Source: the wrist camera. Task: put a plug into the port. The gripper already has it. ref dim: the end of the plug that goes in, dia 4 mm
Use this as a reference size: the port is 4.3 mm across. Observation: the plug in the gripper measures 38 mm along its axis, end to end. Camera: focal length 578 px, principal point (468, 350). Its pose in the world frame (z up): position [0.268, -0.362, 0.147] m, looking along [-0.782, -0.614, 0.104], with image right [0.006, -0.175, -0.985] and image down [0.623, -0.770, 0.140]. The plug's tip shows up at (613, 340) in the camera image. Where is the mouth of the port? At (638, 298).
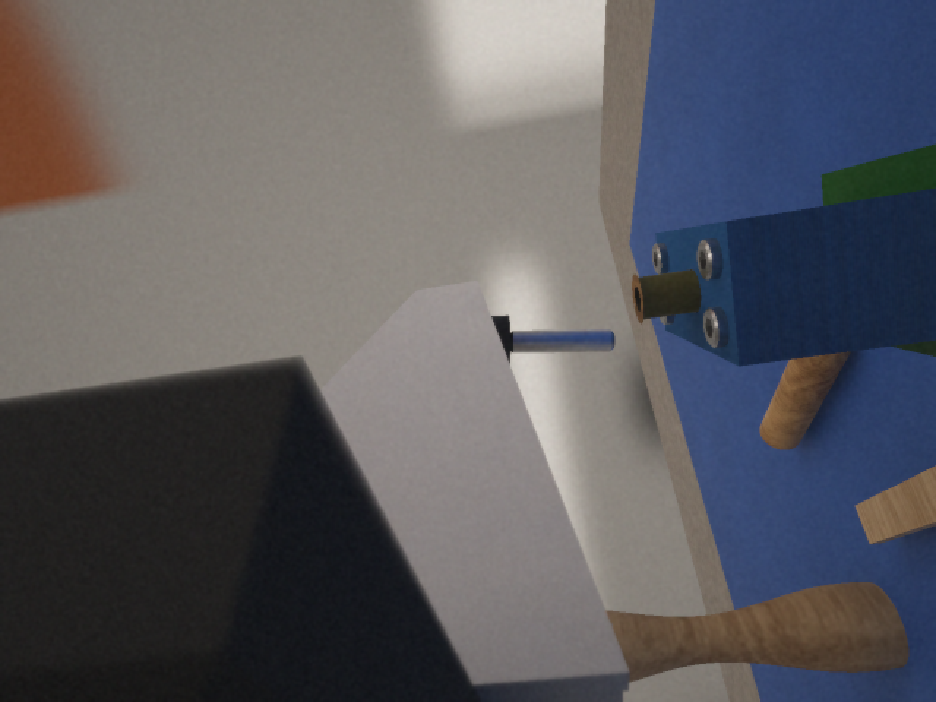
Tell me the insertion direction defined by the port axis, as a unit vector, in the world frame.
[0.00, 0.00, -1.00]

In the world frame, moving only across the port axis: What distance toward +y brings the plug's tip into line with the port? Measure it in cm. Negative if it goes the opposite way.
0.7

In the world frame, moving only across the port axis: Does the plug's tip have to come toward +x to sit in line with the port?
no

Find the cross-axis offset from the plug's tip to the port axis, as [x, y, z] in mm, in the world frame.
[-1.0, 7.3, 0.0]

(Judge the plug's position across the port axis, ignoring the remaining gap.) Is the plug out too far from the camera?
Yes

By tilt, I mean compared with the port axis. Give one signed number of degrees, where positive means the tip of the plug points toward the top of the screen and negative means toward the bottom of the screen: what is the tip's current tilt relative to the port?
-7

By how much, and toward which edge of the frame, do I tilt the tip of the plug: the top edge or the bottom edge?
7° toward the top edge

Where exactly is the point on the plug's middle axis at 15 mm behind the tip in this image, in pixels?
(526, 341)

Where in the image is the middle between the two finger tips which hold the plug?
(456, 325)

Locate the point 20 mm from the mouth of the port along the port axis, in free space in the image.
(518, 316)

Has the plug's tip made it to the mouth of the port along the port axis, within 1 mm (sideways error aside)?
no

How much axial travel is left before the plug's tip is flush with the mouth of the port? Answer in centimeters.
0.4 cm

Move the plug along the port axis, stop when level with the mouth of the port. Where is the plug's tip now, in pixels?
(639, 336)
